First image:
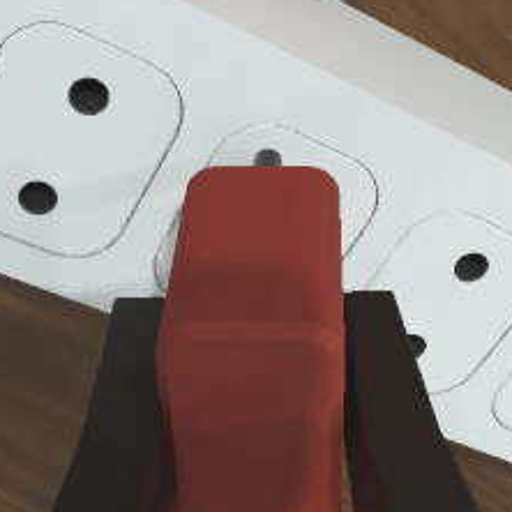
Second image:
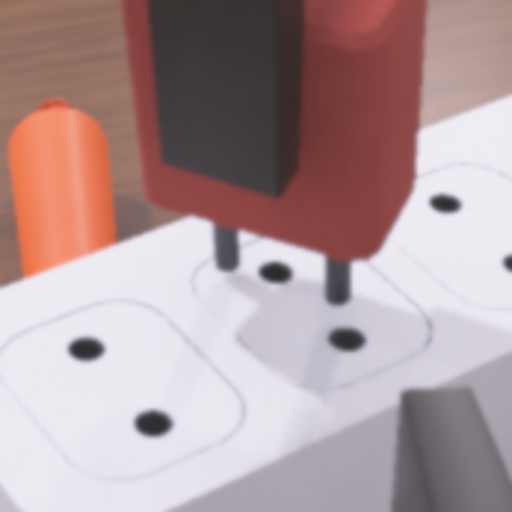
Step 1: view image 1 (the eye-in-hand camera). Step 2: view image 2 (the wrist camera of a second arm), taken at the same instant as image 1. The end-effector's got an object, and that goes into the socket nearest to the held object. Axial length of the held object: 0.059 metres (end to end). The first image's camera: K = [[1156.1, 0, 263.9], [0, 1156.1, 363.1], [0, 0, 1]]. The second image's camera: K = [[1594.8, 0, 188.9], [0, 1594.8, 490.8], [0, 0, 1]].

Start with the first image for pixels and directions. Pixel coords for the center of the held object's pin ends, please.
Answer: (269, 214)
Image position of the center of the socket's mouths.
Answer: (265, 234)
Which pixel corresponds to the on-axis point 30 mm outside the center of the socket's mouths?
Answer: (290, 346)
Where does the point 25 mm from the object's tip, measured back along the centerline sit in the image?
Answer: (263, 301)
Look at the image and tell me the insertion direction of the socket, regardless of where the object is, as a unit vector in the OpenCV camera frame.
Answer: [-0.12, -0.62, 0.78]
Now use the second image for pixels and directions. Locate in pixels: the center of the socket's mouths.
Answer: (310, 305)
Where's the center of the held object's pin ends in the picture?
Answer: (282, 281)
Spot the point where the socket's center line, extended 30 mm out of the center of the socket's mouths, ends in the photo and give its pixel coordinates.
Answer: (328, 145)
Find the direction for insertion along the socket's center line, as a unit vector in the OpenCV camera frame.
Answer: [-0.03, 0.68, 0.73]
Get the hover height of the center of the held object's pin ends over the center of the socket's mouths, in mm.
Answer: 2.4
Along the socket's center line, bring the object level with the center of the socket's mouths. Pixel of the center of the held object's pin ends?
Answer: (281, 293)
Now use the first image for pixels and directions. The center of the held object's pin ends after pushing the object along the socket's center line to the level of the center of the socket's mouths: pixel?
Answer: (267, 206)
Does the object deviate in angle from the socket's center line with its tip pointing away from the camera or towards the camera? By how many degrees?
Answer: 4° away
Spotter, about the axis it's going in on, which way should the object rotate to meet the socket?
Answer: Clockwise
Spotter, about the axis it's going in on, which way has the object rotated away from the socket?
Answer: Counterclockwise
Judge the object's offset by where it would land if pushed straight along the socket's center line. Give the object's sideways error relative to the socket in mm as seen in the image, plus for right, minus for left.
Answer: +1.4 mm
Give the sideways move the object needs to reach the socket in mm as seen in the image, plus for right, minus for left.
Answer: -1.4 mm
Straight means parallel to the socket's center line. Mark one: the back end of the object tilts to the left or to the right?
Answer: left
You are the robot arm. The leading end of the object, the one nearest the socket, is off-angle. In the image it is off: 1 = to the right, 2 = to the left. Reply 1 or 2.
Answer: 1
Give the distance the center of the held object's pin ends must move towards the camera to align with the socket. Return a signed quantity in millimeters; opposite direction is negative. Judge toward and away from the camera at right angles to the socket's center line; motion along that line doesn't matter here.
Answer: -5.1
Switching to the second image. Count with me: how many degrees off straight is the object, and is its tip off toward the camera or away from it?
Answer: 8 degrees, away from the camera.
